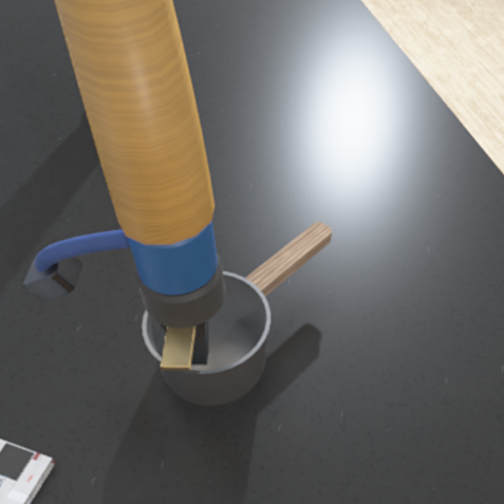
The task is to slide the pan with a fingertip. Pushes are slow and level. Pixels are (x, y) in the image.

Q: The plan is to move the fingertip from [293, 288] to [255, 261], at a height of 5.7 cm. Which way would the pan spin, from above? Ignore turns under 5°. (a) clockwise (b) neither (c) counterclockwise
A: c
